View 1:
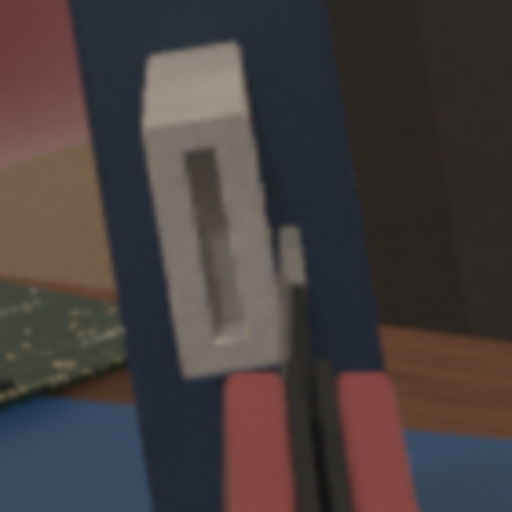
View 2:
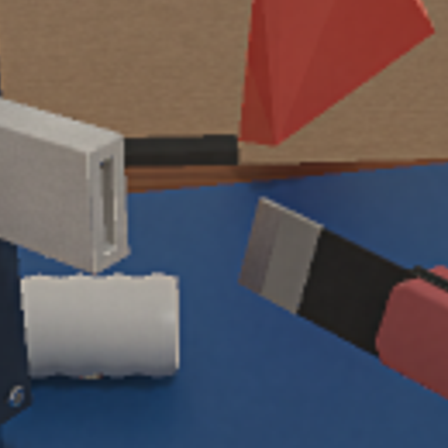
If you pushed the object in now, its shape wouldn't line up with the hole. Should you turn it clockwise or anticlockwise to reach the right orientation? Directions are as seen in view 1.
Turn it anticlockwise.
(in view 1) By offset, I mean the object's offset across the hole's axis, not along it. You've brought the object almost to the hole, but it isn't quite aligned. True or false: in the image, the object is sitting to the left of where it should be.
False
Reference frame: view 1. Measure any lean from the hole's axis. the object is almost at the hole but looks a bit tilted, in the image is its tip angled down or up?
its tip is angled up.
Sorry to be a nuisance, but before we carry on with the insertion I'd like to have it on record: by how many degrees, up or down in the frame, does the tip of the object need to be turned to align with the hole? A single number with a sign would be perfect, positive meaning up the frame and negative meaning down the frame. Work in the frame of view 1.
-9°
